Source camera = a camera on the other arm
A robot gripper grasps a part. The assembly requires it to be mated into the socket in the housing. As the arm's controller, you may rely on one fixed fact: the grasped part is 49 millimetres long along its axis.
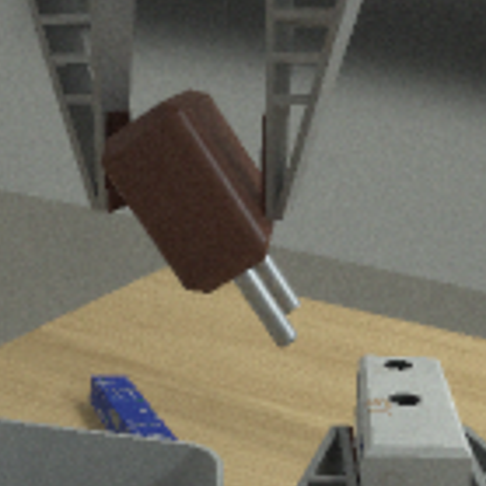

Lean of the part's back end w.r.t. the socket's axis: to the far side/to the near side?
near side
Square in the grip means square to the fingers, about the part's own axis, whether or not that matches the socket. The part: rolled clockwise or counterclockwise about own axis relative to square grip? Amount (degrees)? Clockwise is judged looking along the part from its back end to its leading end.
counterclockwise, 10°
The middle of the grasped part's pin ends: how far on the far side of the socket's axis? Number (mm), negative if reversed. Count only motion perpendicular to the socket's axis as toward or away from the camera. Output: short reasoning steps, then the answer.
Leading end at [290, 324], socket at [401, 381]
Gap along the axis ≈ 7.5 mm
Pushed straight in, it lands at [289, 361]
Its miss has a component of 15.1 px to the far side
Scale that way ≈ 1.71 px/mm
Offset = 15.1 / 1.71 = 8.8 mm
=> 8.8
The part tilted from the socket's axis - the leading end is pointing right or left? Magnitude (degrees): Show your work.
Leading end at [290, 324]
30 mm back along its center line: [205, 195]
If it were straight, that would be at [294, 169]
The difference has a component of 87.8 px left
At about 5.33 px/mm, that's 87.8 / 5.33 = 16.5 mm
Its back end leans asin(16.5 / 30) = 33° that way, so its leading end points right
=> right, 33°
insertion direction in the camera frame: [-0.02, 0.96, 0.27]
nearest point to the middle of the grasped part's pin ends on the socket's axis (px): [404, 342]
